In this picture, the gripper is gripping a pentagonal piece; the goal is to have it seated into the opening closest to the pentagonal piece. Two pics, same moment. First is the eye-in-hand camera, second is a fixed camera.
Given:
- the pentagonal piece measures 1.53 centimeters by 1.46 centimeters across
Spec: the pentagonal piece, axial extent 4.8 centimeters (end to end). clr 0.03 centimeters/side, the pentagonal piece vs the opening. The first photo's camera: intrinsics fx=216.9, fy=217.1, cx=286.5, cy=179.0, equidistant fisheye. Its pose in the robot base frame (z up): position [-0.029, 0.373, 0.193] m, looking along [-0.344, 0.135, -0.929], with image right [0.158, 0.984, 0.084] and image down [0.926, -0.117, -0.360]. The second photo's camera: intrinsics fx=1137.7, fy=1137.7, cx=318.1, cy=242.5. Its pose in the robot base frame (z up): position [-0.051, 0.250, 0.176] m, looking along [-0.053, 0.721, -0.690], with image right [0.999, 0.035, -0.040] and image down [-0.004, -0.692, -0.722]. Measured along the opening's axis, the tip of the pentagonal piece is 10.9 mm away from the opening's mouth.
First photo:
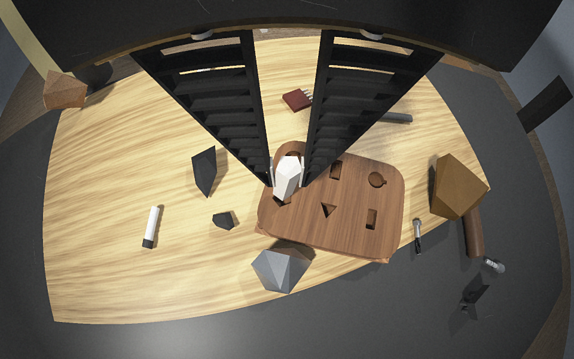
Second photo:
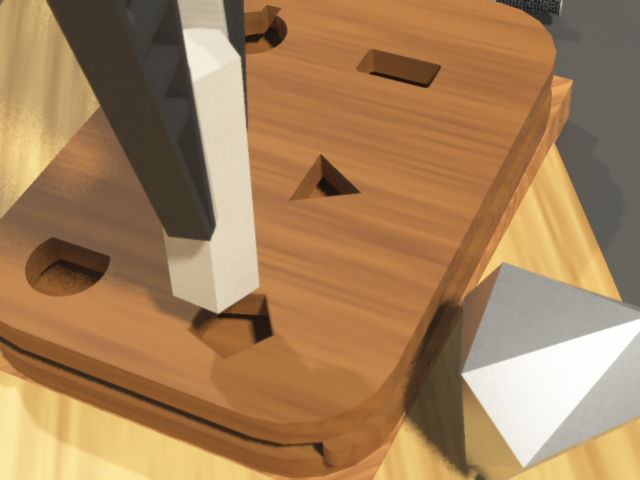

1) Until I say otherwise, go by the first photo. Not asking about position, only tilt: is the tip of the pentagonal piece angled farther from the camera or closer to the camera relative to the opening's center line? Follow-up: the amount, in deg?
Farther, 2°
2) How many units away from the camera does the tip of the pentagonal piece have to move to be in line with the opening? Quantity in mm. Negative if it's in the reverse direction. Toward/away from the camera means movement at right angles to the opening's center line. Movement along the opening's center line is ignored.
-2
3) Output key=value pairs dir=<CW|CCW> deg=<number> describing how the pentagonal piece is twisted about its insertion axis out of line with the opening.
dir=CCW deg=15
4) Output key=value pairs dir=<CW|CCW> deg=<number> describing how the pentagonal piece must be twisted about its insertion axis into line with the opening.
dir=CW deg=15
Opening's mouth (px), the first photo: (282, 197)
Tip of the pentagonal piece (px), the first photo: (282, 191)
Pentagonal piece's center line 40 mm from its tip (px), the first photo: (287, 171)
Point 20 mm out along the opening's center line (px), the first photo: (282, 189)
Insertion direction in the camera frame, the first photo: [-0.01, 0.38, 0.92]
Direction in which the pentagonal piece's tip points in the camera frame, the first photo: [-0.10, 0.35, 0.93]
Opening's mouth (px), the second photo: (232, 320)
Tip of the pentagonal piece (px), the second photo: (215, 281)
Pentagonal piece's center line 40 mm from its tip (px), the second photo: (193, 98)
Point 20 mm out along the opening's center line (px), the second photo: (217, 249)
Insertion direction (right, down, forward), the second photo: [0.08, 0.67, 0.74]
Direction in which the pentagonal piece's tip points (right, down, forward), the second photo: [0.02, 0.73, 0.68]
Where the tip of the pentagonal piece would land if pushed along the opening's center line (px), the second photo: (224, 318)
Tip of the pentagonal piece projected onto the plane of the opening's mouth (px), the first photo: (282, 195)
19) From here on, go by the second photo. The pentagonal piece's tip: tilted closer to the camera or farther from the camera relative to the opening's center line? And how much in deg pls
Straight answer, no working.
Closer, 4°
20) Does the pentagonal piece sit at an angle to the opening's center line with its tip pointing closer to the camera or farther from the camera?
Closer
